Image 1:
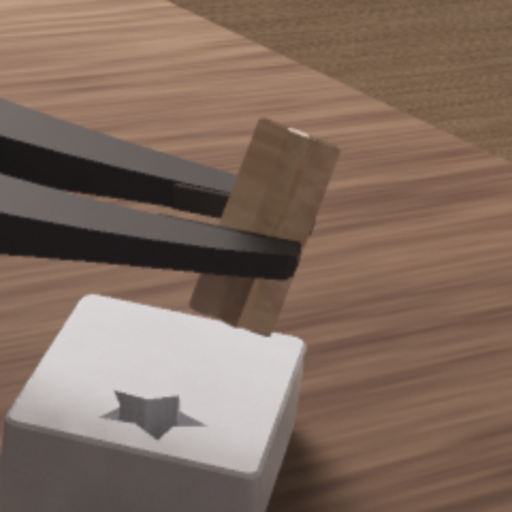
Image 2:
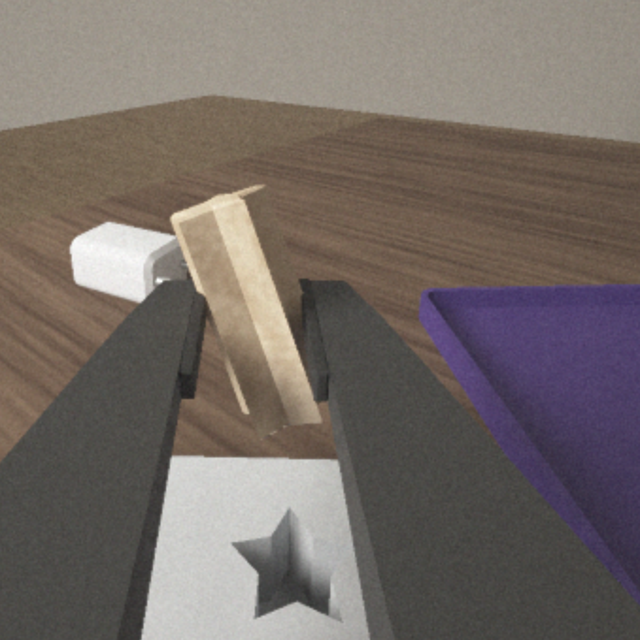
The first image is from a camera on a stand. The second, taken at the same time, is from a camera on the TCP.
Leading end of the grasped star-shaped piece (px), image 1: [225, 321]
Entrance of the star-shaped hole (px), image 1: [151, 413]
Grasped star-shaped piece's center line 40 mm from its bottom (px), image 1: [289, 152]
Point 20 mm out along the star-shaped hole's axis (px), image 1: [162, 331]
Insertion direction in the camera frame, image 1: [-0.12, 0.97, 0.21]
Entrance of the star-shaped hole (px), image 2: [293, 564]
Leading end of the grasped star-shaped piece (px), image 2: [290, 410]
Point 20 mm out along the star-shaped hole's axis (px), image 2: [296, 485]
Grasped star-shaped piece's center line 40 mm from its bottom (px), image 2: [223, 226]
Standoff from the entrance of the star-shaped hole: 25.4 mm
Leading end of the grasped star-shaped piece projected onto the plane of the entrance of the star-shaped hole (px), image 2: [287, 505]
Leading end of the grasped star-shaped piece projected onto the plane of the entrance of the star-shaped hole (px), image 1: [210, 425]

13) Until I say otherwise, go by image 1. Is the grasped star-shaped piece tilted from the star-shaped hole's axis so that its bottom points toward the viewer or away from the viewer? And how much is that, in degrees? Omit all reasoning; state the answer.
Toward, 18°

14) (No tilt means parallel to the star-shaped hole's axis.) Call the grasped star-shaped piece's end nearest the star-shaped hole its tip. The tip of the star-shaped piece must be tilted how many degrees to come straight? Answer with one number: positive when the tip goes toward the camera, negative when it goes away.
-18°

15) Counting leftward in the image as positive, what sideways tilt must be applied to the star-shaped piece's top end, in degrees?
13°

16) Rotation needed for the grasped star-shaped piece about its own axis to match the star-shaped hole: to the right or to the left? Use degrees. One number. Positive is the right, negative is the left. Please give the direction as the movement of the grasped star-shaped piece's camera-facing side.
0

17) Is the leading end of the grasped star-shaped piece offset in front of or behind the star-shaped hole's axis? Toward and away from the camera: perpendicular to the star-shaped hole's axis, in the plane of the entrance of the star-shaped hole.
In front

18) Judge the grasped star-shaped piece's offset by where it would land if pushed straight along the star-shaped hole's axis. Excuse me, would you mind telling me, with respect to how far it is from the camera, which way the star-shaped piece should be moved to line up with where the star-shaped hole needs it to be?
Farther from the camera
